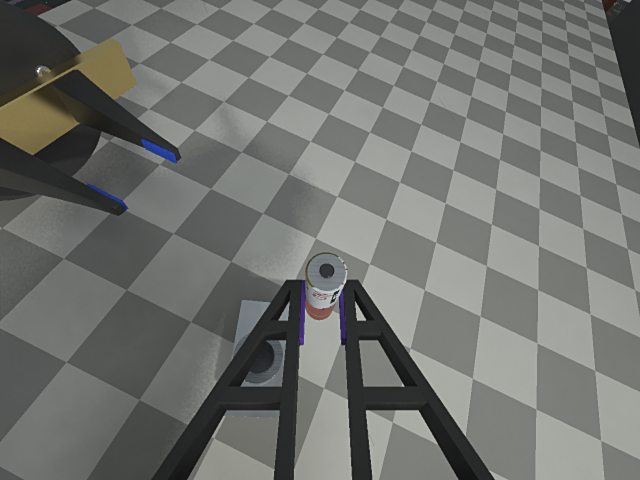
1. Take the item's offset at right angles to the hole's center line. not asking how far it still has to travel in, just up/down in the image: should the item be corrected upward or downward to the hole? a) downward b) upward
a
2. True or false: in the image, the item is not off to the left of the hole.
True
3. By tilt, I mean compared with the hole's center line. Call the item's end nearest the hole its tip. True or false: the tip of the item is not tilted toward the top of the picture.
False
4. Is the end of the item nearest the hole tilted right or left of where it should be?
right
